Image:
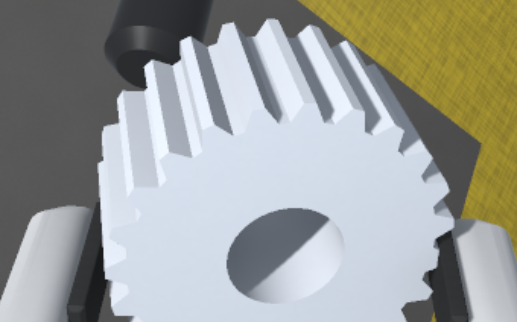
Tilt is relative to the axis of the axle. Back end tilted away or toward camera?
toward

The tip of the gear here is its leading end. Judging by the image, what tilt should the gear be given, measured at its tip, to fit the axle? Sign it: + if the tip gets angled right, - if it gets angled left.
14°

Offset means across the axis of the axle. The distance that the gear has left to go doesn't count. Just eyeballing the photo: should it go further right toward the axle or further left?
It should go further left.

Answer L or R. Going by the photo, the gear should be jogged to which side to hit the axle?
L
